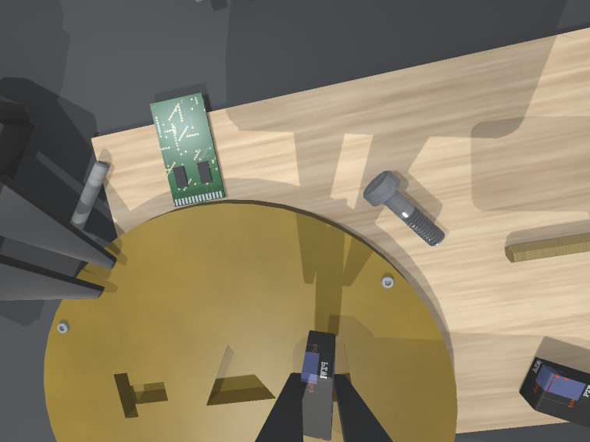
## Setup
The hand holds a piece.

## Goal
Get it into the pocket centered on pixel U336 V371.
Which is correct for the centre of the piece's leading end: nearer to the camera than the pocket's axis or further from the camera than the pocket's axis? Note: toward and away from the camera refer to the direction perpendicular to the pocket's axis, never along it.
nearer
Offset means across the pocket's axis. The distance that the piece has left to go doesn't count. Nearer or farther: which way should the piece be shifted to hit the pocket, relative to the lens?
Farther
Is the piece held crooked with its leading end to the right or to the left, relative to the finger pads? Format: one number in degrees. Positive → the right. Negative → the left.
+10
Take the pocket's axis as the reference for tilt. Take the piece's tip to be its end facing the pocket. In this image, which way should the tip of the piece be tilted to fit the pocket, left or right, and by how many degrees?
Left, 10 degrees
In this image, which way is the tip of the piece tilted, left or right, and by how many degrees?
Right, 10 degrees
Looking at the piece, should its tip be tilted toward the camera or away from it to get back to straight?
away
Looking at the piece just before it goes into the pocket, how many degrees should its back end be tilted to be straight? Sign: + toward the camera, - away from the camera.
+8°
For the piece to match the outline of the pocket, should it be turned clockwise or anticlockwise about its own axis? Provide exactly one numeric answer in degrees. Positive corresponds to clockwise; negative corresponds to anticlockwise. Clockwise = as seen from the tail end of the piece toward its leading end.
-11
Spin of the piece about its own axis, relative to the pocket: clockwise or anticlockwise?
clockwise
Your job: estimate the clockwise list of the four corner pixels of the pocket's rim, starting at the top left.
(319, 343), (343, 340), (354, 399), (330, 402)
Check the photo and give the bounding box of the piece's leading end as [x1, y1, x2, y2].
[308, 329, 335, 391]
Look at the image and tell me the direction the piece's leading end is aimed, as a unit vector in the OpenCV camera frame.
[0.22, -0.28, 0.93]
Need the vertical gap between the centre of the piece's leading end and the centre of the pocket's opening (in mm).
19 mm
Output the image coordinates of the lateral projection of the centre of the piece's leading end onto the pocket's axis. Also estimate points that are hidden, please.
(341, 401)
